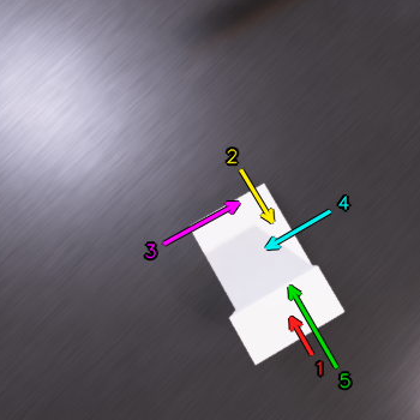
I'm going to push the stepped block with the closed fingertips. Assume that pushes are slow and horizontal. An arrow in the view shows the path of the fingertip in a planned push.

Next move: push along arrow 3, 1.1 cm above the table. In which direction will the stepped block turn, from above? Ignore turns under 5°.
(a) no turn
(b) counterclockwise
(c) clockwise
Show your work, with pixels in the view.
The push goes from [164, 243] to [237, 203].
In the view, it goes mostly right.
The center of mass is at [273, 286].
The push's line passes above the center of mass.
Pushing right, above the center of mass, turns it clockwise.
Answer: c
